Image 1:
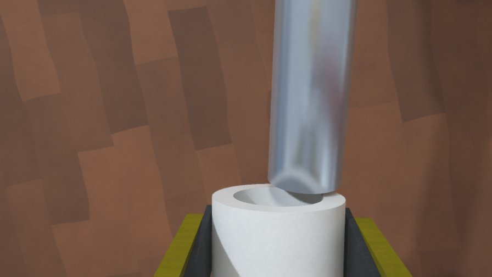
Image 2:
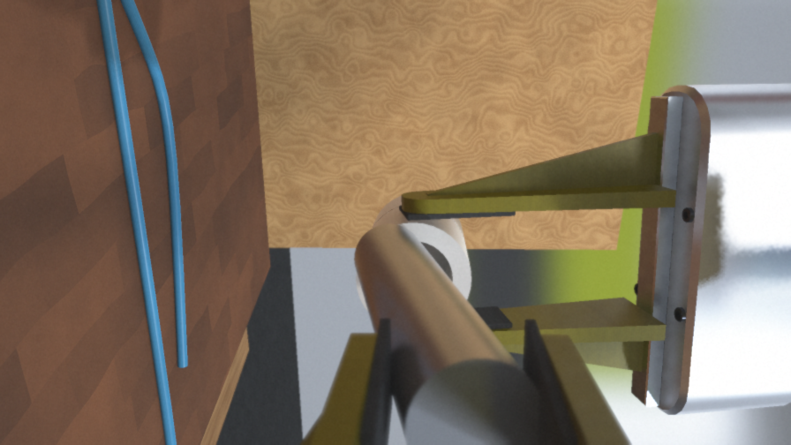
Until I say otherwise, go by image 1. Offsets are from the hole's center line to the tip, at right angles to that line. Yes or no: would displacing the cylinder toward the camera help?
Yes
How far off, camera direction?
8 mm too far from the camera.
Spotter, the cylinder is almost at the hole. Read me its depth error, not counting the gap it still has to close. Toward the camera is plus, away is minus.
-8 mm
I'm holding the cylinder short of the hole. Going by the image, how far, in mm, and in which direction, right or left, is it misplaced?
7 mm, right
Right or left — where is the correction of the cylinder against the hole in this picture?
Left
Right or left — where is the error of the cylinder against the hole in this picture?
Right
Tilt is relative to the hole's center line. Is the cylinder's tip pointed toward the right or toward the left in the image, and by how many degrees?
Toward the left, 2.1°
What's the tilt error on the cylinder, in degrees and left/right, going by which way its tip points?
2.1° left
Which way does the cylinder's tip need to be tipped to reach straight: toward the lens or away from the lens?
Toward the lens, by 10.7°.
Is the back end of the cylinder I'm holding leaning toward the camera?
Yes.
